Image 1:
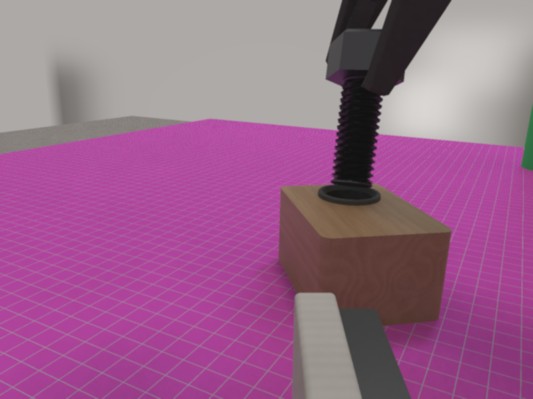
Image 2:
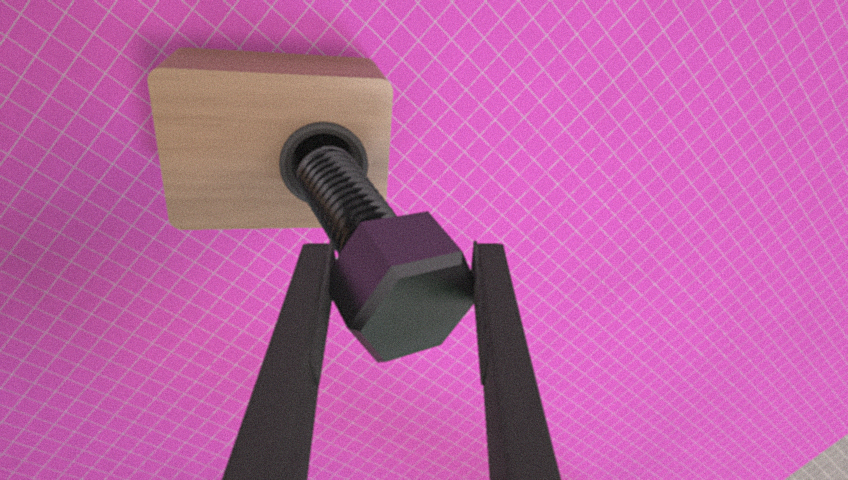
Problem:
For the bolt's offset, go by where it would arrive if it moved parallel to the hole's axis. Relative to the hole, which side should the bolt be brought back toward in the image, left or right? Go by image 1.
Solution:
Left
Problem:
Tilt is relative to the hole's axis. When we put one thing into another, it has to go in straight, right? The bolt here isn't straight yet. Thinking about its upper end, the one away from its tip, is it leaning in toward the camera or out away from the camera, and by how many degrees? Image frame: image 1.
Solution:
Out away from the camera, 18.7 degrees.
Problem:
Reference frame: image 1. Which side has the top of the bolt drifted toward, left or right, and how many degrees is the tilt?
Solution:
Right, 2.5°
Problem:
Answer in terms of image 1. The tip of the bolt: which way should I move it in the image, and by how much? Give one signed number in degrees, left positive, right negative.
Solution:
-2.5°
